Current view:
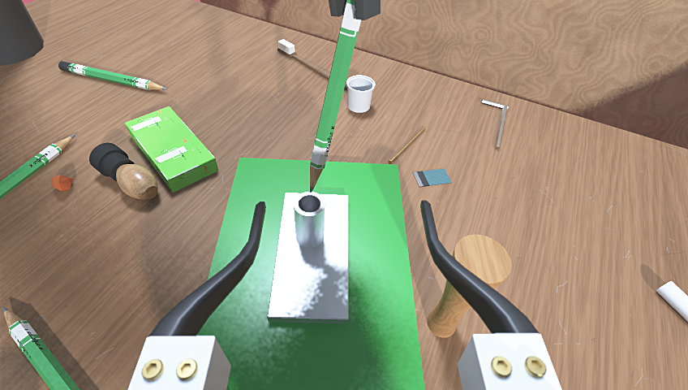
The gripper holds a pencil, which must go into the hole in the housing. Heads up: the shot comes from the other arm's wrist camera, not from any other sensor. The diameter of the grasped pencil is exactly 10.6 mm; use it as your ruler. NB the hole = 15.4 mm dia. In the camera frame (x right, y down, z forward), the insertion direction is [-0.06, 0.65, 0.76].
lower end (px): (310, 192)
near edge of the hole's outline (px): (309, 212)
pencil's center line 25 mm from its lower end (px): (318, 159)
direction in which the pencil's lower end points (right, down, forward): [-0.24, 0.83, 0.50]
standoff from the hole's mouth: 11.8 mm
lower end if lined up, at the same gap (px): (309, 192)
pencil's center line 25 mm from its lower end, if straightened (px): (310, 165)
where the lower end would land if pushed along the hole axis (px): (310, 203)
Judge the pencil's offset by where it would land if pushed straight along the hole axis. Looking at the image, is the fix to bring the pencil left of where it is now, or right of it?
The fix is to bring it left.
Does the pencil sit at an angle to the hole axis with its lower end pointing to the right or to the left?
left
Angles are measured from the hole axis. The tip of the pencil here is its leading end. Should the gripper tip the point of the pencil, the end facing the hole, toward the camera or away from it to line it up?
Away from it
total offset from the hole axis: 1.1 mm
